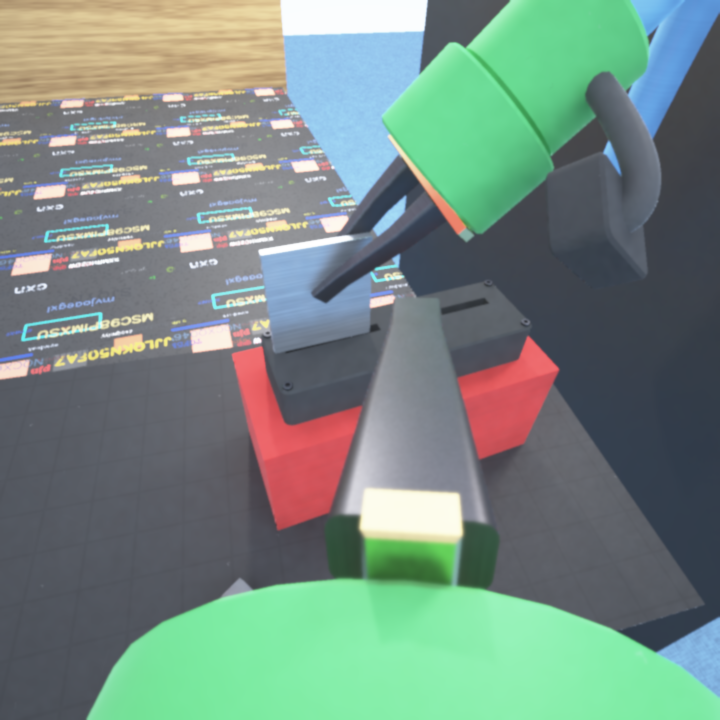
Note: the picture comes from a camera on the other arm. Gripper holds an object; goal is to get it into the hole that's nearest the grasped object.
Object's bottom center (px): (322, 340)
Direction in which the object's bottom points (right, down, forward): [-0.02, 0.74, 0.67]
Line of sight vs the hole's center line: 46.9°
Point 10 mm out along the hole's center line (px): (332, 327)
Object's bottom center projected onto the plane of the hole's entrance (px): (322, 340)
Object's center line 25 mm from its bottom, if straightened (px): (321, 312)
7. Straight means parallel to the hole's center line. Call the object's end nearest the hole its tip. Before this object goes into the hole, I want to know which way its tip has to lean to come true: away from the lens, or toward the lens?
Away from the lens
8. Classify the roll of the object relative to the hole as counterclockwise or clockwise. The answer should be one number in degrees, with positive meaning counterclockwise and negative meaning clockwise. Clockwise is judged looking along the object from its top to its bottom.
-1.3
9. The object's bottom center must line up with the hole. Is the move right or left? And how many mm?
7.3 mm right
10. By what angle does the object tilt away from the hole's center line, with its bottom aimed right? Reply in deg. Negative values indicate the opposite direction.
1.1
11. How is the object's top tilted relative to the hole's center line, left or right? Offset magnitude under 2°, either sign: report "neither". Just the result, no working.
neither
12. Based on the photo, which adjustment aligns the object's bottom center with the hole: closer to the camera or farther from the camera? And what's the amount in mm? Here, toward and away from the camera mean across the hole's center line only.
2.7 mm farther
